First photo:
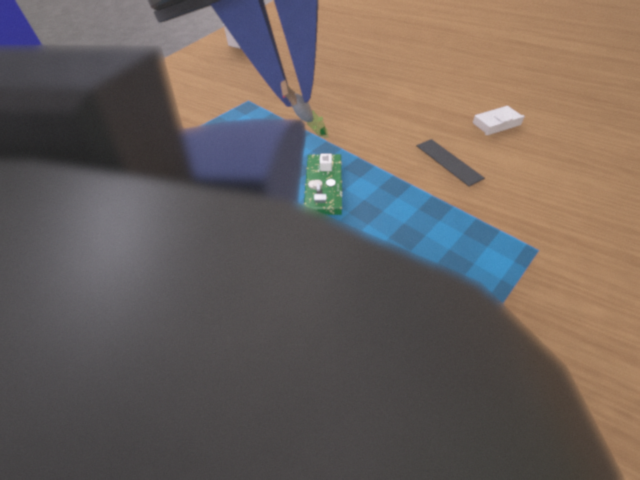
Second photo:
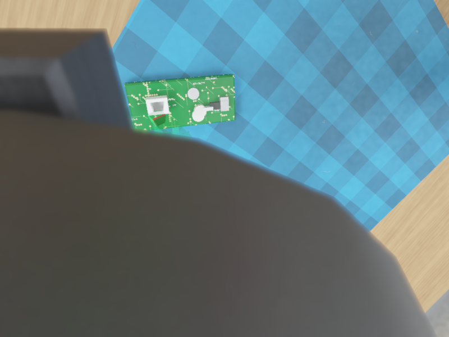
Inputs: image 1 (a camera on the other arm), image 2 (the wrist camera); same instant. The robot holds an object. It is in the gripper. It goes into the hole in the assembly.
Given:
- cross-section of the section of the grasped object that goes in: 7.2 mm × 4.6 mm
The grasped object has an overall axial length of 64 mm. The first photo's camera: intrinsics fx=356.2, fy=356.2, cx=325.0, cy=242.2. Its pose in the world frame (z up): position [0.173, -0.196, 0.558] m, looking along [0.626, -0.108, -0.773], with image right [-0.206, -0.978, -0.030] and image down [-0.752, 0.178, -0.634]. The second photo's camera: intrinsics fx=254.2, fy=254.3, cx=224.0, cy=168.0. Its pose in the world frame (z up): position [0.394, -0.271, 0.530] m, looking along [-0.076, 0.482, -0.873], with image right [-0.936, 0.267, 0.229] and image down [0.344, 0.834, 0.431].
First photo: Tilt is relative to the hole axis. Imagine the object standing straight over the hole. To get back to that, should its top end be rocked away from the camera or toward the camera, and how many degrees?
Away from the camera, 27 degrees.
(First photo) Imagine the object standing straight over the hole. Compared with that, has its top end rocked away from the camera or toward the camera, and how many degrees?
Toward the camera, 27 degrees.
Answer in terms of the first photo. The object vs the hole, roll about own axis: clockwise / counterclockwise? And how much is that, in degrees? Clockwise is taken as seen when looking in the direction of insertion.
5° counterclockwise
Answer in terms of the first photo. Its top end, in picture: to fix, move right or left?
right
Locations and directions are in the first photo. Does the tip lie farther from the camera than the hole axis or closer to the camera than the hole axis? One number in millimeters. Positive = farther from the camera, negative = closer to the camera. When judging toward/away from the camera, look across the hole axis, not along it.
2
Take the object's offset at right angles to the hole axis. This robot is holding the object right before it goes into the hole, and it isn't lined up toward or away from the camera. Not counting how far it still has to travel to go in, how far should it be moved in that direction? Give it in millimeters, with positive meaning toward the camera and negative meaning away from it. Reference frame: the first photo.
+2 mm
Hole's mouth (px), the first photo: (325, 158)
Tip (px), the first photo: (325, 134)
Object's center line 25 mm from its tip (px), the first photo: (311, 118)
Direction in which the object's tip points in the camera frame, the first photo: [0.40, 0.18, 0.90]
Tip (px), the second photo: (154, 115)
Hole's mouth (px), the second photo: (157, 106)
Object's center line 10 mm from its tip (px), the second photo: (164, 125)
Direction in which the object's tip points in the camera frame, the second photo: [-0.63, -0.61, 0.47]
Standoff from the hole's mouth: 21 mm
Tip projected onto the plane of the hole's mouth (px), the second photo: (154, 106)
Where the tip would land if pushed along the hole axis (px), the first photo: (326, 156)
